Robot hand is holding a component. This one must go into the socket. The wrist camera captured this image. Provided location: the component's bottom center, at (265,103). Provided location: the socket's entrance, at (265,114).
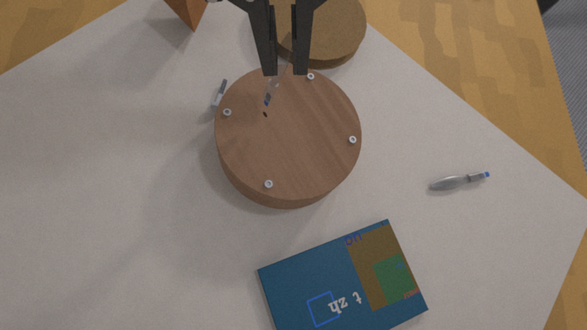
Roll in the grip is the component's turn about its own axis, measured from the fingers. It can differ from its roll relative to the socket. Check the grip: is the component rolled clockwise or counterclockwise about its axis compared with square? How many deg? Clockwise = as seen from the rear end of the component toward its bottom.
Unclear from this view: somewhere between 1° counterclockwise and 40° counterclockwise. A closer look or another angle would help.
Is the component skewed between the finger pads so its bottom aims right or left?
Left
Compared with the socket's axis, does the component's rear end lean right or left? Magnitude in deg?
Right, 7°
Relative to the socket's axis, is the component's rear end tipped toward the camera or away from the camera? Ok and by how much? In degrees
Away, 8°
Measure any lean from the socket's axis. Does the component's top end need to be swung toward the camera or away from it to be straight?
The top end needs to be swung toward the camera.
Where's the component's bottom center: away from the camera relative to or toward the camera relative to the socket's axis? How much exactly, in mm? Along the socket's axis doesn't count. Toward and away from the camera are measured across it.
Away, 1.0 mm
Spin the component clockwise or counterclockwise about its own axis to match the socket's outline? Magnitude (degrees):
Can't tell exactly from this view: probably between 2° clockwise and 37° counterclockwise. A closer look or another angle would help.
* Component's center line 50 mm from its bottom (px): (285,49)
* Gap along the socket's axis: 13.6 mm
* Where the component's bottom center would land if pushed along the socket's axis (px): (264,113)
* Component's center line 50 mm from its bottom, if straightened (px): (272,56)
